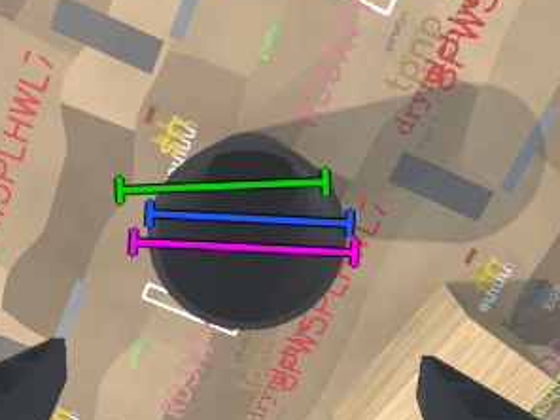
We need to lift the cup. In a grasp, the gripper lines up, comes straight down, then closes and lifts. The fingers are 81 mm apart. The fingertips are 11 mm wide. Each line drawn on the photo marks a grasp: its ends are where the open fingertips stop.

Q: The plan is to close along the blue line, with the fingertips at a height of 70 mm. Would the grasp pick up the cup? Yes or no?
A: Yes
